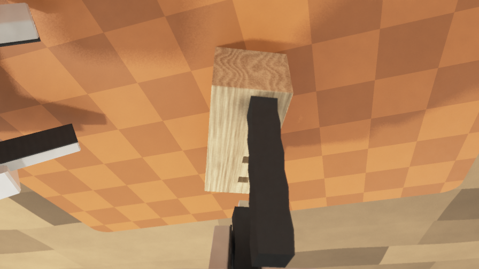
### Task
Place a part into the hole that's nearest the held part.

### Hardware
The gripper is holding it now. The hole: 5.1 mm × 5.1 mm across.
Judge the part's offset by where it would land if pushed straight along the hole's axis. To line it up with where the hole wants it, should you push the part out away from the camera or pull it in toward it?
Pull in
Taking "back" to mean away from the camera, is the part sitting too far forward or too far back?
too far back
